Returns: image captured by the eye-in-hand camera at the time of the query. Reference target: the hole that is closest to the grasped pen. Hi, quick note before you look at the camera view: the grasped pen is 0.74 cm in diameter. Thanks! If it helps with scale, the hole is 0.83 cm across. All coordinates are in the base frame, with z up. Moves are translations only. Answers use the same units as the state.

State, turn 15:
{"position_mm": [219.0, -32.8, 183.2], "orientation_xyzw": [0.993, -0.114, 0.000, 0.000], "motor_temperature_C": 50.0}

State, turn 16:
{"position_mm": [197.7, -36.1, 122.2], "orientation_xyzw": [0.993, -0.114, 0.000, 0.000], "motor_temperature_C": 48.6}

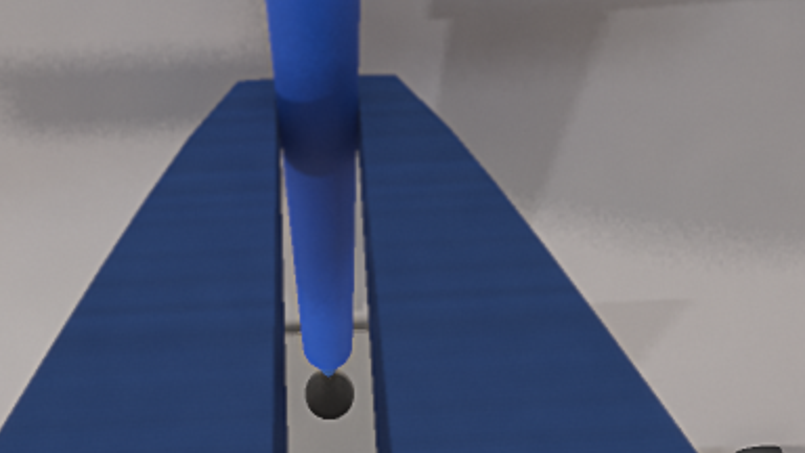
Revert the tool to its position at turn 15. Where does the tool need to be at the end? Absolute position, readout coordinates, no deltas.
[219.0, -32.8, 183.2]
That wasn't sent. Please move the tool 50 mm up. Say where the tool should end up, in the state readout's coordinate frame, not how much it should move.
[197.7, -36.1, 172.2]
